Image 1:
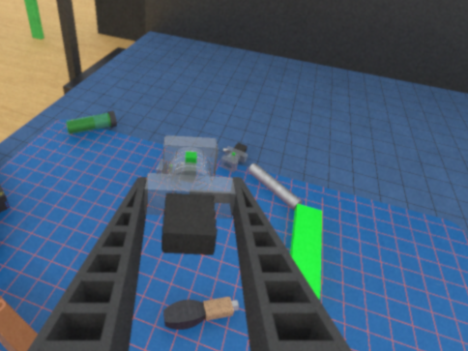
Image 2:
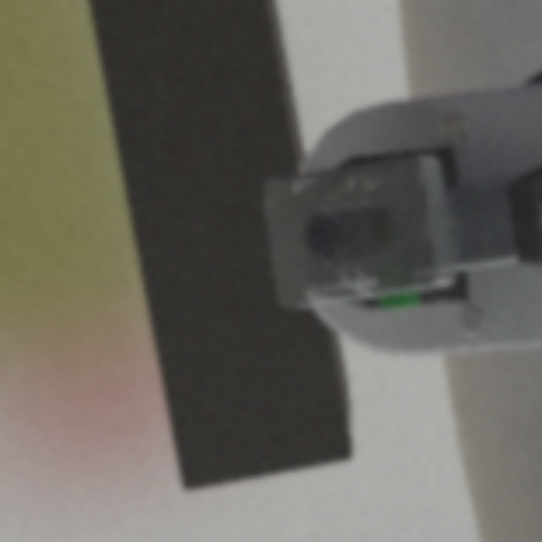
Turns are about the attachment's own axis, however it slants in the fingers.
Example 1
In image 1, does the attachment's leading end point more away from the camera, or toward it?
Away
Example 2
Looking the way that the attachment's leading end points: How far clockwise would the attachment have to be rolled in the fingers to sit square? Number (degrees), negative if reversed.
-4
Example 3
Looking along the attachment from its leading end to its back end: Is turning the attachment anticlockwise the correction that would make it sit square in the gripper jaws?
No
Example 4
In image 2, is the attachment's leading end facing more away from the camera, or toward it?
Toward
